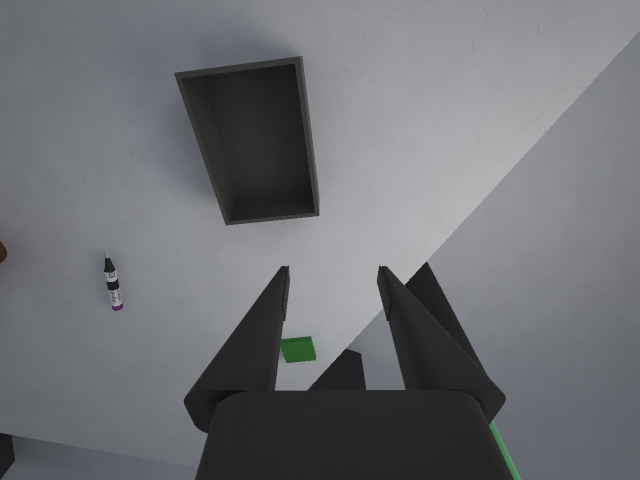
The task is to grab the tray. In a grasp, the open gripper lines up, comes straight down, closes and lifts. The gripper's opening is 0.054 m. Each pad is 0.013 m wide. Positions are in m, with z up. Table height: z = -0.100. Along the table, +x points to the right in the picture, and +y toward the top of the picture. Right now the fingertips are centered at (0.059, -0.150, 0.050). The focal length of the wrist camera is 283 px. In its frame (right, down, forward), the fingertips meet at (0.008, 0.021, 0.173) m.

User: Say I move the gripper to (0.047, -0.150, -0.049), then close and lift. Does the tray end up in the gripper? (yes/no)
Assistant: no
